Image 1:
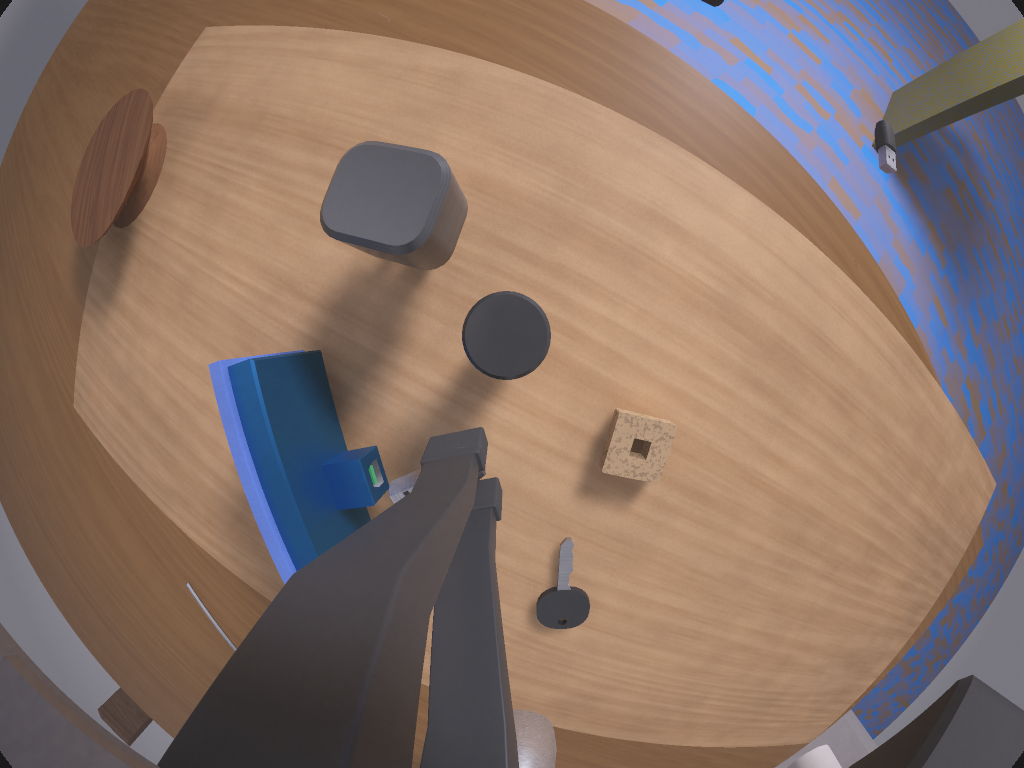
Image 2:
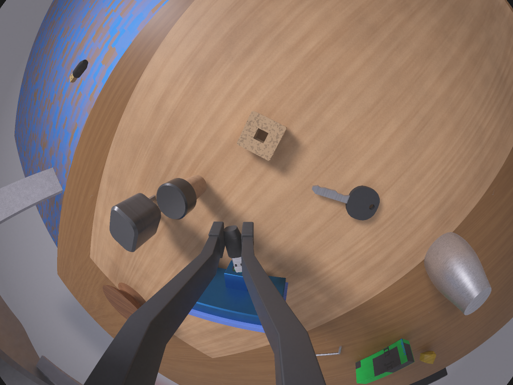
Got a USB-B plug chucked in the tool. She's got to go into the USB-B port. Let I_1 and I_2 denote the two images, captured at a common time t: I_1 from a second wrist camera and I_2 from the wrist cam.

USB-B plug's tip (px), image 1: x=395, y=497
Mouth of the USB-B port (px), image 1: x=375, y=474
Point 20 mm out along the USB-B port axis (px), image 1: x=430, y=465
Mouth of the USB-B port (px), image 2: x=238, y=268
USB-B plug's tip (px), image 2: x=241, y=268
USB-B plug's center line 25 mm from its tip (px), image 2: x=232, y=234
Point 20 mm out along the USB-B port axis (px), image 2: x=236, y=245
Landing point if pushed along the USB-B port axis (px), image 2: x=241, y=278
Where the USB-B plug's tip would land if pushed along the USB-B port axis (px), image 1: x=369, y=500

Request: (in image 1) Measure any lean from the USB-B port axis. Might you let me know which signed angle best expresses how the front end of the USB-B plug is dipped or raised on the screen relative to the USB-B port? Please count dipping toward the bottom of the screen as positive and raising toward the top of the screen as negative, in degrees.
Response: +12.6°

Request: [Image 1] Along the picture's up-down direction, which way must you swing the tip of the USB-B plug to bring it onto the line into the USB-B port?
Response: Upward

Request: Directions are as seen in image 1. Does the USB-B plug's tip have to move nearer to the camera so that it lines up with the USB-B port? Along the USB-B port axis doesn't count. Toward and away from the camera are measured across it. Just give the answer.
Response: No

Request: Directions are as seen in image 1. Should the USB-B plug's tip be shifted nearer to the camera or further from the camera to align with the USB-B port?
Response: Further

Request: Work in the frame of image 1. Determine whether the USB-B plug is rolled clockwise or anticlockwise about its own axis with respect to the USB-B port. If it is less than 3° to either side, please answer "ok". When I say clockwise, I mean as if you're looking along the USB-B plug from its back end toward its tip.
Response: Anticlockwise

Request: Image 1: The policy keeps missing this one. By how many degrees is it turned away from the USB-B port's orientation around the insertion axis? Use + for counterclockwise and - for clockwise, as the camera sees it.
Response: 12.3°

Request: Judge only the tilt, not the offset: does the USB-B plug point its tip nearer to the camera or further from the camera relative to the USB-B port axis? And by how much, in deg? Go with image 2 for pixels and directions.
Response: Nearer, 7.6°

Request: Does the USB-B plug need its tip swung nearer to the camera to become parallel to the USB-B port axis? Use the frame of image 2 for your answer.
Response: No

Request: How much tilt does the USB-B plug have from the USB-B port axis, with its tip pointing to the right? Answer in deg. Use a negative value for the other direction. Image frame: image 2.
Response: 10.0
